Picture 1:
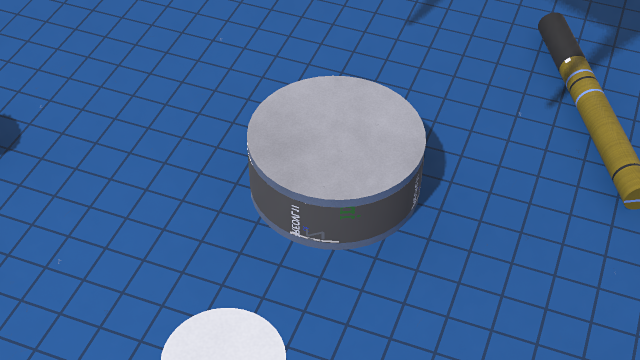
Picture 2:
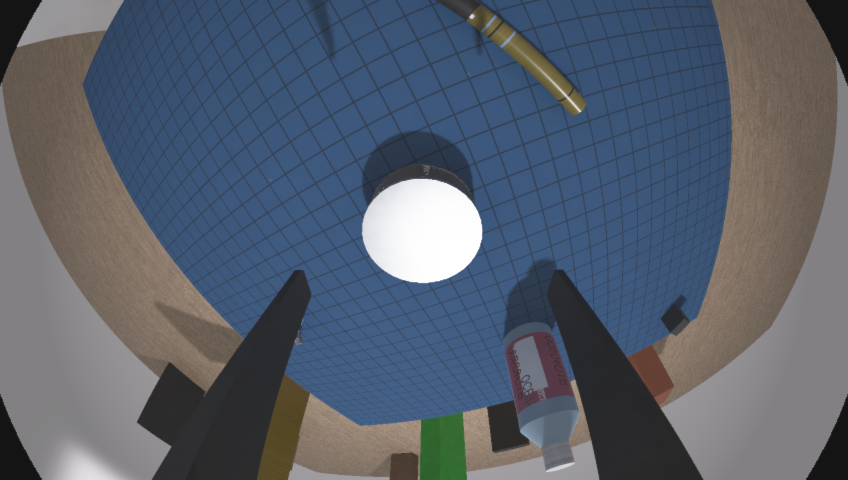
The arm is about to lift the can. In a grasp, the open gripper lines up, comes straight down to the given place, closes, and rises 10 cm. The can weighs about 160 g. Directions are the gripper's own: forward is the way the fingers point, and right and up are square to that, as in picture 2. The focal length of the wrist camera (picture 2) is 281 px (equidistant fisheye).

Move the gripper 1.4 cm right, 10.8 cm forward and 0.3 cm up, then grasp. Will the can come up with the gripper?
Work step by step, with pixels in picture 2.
Open fingertips: [382, 176] and [514, 177]
Their height above the table: 1.9 cm
Way in: a finger hits the can at [379, 193].
Answer: No.
